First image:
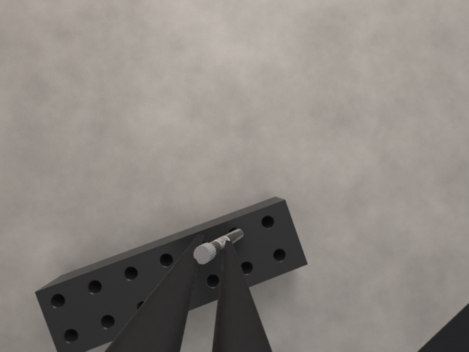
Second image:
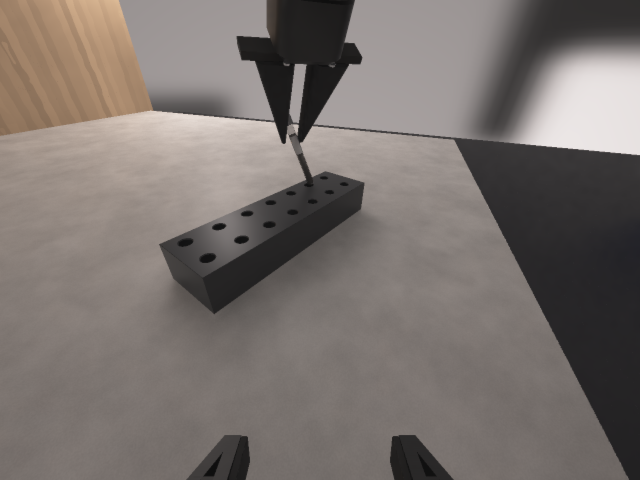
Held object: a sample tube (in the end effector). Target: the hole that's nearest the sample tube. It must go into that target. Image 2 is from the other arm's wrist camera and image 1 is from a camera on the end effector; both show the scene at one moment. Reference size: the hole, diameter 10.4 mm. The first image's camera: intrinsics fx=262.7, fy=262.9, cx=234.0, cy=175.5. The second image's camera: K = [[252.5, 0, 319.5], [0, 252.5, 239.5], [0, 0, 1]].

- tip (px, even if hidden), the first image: [239, 233]
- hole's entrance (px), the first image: [234, 234]
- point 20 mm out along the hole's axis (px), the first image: [236, 240]
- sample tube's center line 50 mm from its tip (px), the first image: [219, 244]
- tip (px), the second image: [310, 182]
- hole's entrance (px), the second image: [308, 184]
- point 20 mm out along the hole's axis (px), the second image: [308, 168]
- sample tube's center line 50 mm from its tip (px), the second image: [295, 143]
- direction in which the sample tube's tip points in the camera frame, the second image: [0.30, 0.69, 0.66]
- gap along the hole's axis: 1 mm
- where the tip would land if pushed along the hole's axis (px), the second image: [310, 183]
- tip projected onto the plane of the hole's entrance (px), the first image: [238, 233]
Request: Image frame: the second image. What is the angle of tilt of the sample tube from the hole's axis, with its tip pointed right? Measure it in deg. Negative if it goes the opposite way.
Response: 19.2
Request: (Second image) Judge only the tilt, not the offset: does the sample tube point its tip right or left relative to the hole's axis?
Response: right
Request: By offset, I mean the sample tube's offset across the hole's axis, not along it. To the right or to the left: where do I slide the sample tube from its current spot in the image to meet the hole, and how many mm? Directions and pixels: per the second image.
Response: To the left, 2 mm
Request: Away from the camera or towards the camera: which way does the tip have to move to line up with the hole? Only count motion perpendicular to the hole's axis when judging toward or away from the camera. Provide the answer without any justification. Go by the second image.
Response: towards
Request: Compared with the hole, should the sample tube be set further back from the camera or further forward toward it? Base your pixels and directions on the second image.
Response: Further forward
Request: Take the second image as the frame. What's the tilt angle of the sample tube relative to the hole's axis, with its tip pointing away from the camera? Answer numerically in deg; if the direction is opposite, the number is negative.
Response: 8.2
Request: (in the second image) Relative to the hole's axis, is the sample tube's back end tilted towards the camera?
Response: yes
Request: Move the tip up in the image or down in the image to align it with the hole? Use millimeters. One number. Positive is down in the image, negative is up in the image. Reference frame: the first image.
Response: 1
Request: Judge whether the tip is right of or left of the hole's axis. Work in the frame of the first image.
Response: right
